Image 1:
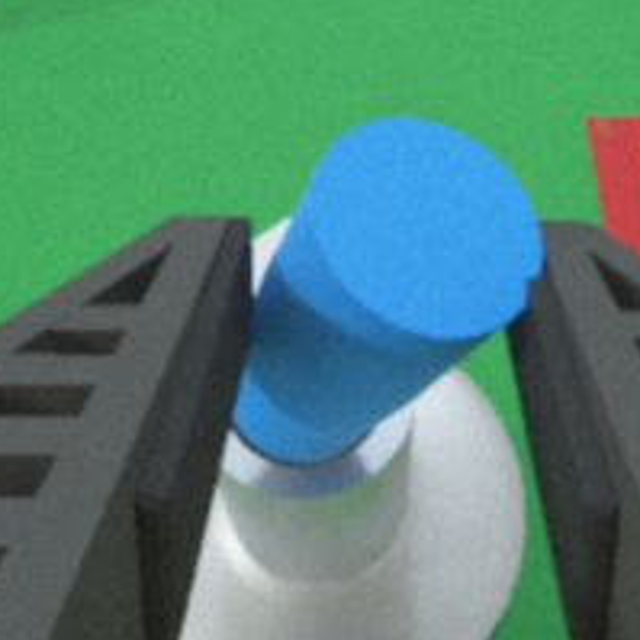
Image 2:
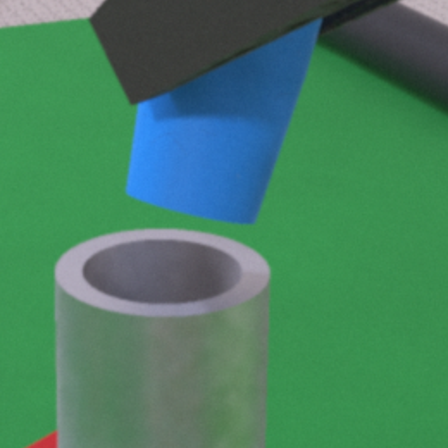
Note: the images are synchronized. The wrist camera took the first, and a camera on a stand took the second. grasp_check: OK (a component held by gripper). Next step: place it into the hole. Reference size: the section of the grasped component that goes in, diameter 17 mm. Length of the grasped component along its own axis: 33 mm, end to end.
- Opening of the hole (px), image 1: (304, 386)
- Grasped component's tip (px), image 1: (296, 390)
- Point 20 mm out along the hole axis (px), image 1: (293, 296)
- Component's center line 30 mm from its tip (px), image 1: (414, 241)
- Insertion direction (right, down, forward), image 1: [0.00, 0.55, 0.83]
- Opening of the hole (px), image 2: (162, 270)
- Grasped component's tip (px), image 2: (190, 207)
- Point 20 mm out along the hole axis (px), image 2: (163, 96)
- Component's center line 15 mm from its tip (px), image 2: (223, 68)
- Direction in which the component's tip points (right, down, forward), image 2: [-0.22, 0.97, 0.11]
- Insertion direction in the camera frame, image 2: [0.02, 0.93, 0.36]
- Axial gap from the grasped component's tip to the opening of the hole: 8.6 mm
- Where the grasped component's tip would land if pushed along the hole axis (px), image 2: (189, 281)
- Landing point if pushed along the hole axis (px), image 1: (301, 423)
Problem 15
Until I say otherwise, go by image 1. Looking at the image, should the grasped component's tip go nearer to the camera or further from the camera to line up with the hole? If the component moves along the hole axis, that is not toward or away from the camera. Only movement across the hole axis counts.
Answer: Further
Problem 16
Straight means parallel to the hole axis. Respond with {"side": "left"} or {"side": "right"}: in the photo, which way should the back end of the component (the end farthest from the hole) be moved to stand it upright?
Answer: {"side": "left"}
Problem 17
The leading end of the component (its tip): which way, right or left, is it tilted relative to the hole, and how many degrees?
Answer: Left, 20°
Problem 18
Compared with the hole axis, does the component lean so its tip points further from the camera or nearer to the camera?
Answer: Further
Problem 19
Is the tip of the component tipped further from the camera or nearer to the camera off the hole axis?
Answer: Further
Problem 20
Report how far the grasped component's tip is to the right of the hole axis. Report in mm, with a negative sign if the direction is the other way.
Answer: -0.8
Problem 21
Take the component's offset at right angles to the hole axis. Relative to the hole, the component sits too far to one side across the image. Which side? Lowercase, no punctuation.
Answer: left
